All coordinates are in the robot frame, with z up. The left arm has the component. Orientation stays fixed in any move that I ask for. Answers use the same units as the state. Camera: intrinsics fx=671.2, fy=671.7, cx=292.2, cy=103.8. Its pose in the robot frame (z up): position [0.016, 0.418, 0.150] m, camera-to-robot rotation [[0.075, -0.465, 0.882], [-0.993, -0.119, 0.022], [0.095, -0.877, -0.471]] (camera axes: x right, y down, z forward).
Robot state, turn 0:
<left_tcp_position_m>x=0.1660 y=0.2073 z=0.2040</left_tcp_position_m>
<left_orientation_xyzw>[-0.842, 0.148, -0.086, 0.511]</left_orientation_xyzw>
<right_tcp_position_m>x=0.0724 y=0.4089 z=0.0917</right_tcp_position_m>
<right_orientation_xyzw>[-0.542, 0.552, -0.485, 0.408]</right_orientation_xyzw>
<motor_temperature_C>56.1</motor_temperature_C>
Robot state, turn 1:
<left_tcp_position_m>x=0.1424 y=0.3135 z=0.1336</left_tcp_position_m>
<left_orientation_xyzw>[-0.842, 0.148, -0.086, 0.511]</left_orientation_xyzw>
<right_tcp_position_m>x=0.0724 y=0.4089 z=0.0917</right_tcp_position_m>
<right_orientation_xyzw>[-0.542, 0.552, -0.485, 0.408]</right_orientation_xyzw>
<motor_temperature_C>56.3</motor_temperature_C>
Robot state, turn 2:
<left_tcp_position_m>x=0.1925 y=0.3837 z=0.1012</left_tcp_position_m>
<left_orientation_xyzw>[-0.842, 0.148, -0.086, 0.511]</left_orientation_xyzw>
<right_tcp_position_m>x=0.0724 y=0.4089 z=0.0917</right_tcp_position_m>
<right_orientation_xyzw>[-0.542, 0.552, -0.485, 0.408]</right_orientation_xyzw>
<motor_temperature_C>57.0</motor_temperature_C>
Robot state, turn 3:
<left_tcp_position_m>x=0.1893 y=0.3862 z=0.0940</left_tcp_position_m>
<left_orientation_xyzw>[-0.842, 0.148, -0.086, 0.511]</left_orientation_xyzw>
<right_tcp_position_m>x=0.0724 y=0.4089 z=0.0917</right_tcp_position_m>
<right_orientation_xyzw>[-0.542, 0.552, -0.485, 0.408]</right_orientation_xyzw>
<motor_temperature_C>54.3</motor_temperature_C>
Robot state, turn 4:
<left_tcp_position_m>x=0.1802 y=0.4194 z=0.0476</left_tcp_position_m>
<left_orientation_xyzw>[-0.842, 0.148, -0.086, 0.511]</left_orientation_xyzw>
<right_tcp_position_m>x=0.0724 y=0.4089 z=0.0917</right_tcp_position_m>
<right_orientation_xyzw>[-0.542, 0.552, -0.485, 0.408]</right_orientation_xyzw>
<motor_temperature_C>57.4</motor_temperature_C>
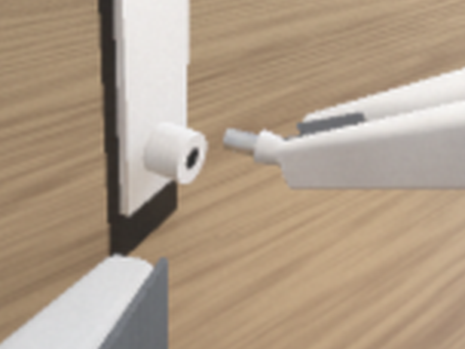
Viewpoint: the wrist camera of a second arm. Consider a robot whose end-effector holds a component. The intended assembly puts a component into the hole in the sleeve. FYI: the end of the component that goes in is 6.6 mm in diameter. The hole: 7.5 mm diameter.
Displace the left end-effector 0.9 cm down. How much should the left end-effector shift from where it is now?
x=0.0000 y=0.0000 z=-0.0090
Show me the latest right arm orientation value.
[-0.542, 0.552, -0.485, 0.408]
